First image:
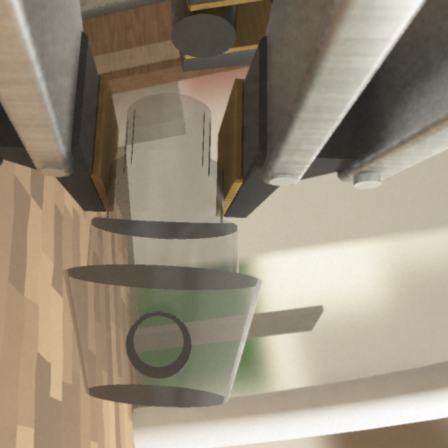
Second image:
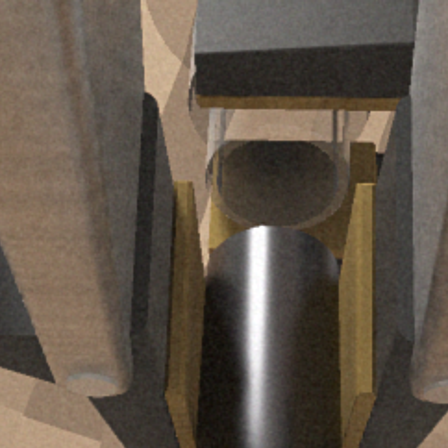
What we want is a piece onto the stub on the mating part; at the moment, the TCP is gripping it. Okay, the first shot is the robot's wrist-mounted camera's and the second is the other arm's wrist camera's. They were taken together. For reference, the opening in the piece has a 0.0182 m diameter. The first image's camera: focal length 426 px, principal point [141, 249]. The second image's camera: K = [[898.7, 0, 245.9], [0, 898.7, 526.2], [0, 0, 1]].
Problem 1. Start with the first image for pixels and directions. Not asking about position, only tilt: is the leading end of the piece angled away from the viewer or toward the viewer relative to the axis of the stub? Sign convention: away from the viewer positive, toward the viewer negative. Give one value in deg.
0
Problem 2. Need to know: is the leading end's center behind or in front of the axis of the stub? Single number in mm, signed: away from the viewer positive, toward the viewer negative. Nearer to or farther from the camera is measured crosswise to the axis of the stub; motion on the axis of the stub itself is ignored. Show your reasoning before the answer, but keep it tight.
The first image: leading end at [169, 115], stub at [202, 37]
The second image: leading end at [277, 184], stub at [272, 274]
Let g be the gap along the axis, d the offset away from the first image's camera, and s the offset to the right in the first image
s ≈ -7.0 mm
In the first image it looks 18.3 mm out along the axis: 0.8 g + 0.6 d + 0.02 s = 18.3
In the second image it looks 0.5 mm across the axis (right is positive): -1.0 d + 0.01 s = 0.5
Solving: g = 23.5 mm, d = -0.6 mm
Answer: -0.6
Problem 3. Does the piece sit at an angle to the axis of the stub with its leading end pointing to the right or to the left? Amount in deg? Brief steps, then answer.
Leading end at [169, 115]
50 mm back along its center line: [159, 311]
If it were straight, that would be at [149, 310]
The difference has a component of 10.2 px to the right
At about 4.23 px/mm, that's 10.2 / 4.23 = 2.4 mm
Its rear end leans asin(2.4 / 50) = 3° that way, so its leading end points to the left
Answer: left, 3 degrees
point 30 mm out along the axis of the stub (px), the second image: [275, 114]
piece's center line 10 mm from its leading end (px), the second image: [278, 133]
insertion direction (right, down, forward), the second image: [-0.03, 0.90, -0.43]
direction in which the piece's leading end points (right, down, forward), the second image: [-0.03, 0.92, -0.39]
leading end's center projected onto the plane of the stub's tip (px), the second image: [275, 309]
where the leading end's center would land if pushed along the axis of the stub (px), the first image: [177, 34]
